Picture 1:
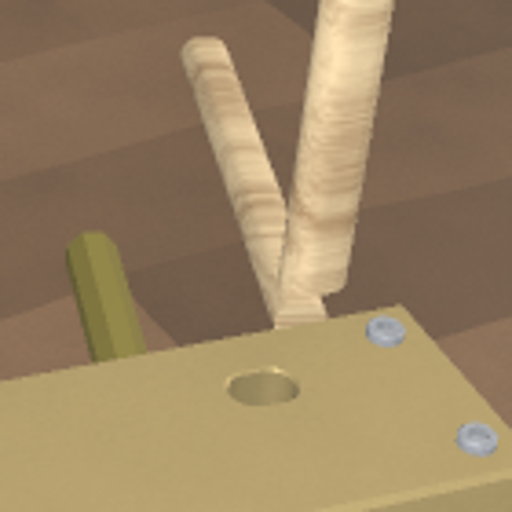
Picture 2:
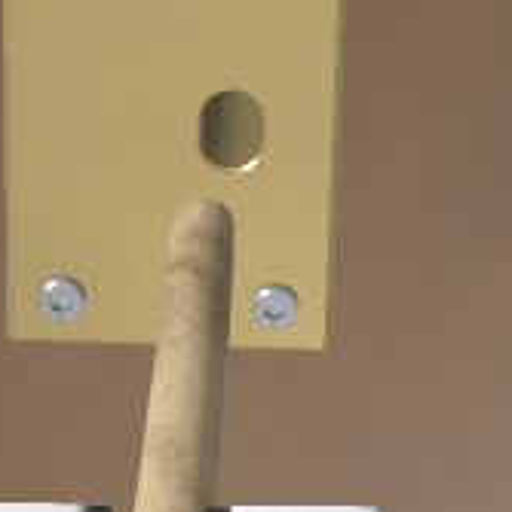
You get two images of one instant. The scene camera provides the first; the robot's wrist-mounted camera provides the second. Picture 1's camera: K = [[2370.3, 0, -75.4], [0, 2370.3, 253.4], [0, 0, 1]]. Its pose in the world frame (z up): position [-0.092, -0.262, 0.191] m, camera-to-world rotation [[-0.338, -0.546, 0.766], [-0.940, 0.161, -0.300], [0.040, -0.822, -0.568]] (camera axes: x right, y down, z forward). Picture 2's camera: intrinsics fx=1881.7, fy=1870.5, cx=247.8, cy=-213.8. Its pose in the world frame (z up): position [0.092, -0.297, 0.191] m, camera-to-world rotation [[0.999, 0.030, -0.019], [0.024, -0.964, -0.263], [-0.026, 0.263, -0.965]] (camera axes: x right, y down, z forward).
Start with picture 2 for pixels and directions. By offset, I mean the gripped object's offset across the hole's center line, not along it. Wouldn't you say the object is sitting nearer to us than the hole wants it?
No
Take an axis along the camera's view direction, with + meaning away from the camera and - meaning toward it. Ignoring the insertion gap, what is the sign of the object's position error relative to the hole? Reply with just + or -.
+
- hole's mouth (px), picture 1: (262, 386)
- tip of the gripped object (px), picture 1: (311, 280)
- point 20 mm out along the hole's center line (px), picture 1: (285, 237)
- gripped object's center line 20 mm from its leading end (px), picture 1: (337, 120)
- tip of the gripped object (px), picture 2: (203, 237)
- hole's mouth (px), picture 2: (231, 131)
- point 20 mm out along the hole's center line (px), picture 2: (223, 237)
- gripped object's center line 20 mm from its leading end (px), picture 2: (190, 369)
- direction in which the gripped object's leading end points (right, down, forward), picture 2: [0.03, -0.26, 0.96]
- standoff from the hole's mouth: 15.0 mm
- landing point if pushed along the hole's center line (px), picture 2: (211, 158)
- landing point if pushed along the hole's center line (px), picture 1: (293, 391)
